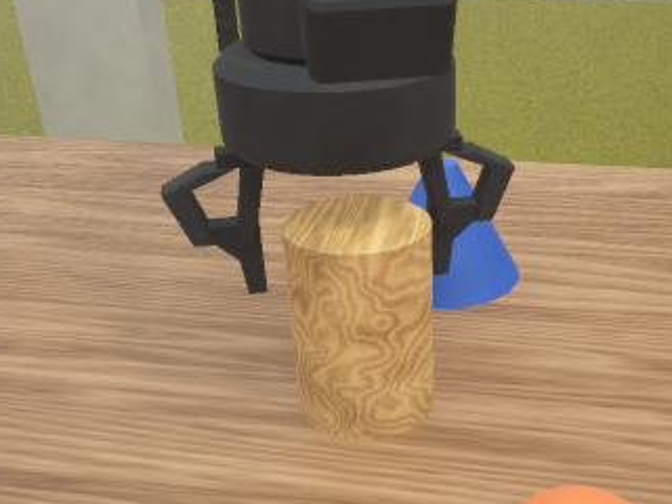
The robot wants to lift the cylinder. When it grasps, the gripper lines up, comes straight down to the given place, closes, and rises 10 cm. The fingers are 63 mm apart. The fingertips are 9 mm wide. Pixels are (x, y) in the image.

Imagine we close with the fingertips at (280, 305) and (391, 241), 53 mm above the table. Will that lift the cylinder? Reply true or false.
true
